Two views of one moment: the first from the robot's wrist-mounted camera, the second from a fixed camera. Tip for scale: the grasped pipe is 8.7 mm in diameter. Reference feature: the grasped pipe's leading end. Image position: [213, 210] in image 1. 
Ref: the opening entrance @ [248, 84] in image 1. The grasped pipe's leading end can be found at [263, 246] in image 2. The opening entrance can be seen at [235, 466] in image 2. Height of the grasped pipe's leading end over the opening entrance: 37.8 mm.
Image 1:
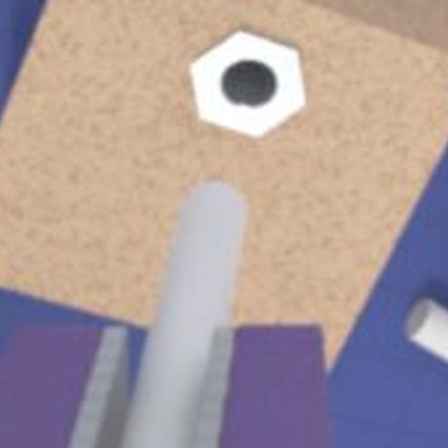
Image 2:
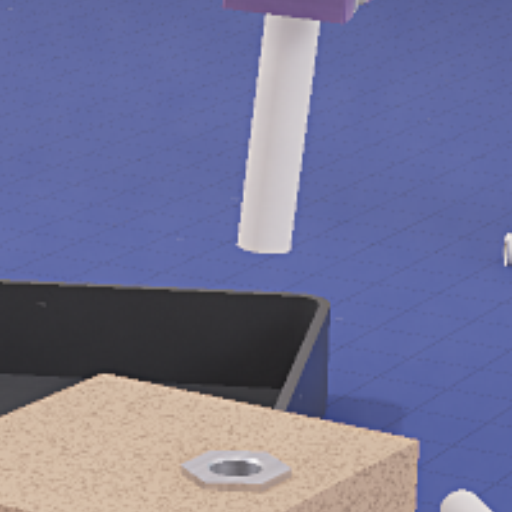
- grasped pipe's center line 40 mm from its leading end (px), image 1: [172, 411]
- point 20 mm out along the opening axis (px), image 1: [241, 155]
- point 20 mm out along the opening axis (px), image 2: [238, 353]
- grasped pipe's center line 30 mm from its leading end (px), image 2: [286, 65]
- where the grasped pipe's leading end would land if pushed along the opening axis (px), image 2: [258, 463]
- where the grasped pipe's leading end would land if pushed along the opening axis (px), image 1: [231, 66]

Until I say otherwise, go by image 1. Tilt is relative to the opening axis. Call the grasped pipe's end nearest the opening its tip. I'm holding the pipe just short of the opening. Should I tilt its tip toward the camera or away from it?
Toward the camera.

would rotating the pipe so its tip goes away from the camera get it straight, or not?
no

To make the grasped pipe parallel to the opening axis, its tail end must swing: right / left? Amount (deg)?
right, 2°

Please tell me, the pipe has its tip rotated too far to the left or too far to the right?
Too far to the right.

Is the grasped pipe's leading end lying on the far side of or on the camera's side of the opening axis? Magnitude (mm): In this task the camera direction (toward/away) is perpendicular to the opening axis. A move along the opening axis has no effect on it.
camera's side, 3 mm

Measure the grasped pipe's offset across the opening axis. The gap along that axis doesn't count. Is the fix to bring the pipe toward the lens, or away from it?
Away from the lens, 3 mm.

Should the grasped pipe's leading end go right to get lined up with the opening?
yes

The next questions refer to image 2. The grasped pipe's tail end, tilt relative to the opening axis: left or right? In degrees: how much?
right, 6°

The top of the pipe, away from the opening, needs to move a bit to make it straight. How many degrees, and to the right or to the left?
6° to the left
